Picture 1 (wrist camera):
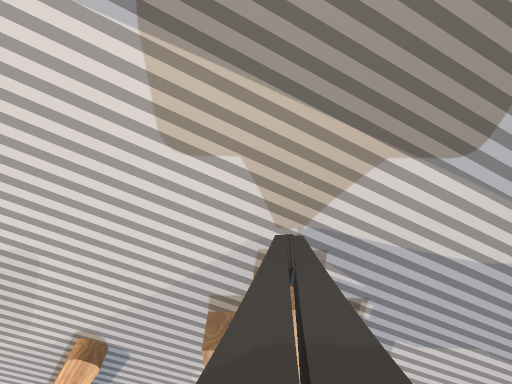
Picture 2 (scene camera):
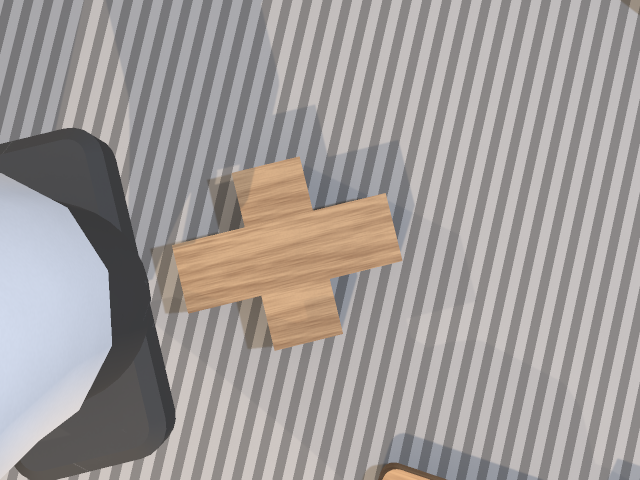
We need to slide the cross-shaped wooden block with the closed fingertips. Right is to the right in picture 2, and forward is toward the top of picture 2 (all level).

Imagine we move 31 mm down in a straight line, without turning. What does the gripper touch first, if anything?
The table
